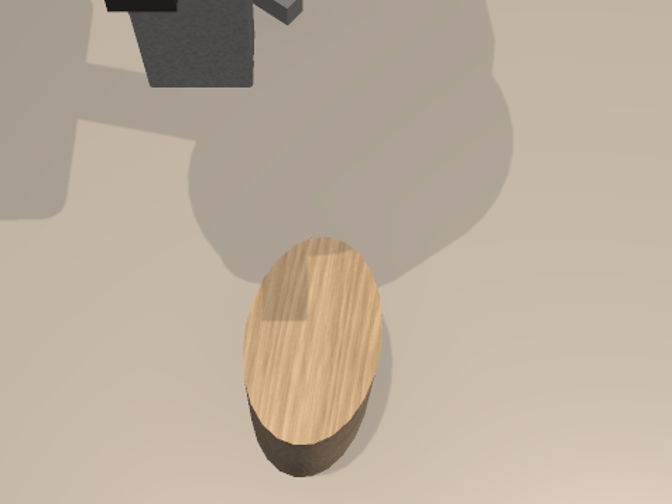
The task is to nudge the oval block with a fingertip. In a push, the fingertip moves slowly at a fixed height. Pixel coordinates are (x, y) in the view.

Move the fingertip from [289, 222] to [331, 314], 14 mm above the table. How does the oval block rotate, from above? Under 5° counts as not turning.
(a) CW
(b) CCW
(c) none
a
